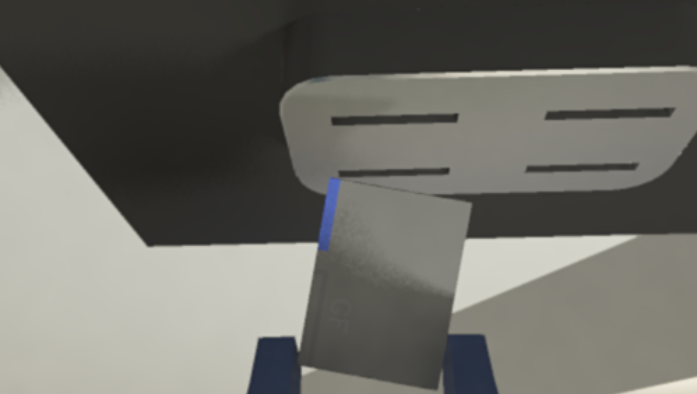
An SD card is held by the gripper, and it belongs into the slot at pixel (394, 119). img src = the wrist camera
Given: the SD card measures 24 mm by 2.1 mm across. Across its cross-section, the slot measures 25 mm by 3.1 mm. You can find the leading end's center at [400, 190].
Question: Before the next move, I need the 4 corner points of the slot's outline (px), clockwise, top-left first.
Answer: [330, 116], [458, 113], [457, 122], [331, 125]

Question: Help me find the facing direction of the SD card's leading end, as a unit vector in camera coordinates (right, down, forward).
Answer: [0.18, -0.98, -0.03]

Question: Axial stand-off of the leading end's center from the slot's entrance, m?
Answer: 0.0226 m

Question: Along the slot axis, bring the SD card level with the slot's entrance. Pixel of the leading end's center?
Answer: [396, 78]

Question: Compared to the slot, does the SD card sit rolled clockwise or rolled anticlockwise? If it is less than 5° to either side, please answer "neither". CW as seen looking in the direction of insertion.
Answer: neither

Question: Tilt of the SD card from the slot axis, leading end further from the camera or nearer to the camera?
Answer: Nearer

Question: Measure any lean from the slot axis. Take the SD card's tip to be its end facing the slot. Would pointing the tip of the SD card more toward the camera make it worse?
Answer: Yes

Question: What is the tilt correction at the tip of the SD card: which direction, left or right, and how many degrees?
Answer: Left, 12.2°

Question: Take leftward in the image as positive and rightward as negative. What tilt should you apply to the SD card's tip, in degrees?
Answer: 12.2°

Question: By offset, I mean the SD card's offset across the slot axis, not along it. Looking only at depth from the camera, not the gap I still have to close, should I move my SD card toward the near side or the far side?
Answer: Toward the far side.

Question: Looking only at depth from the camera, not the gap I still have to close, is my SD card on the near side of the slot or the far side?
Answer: It's on the near side.
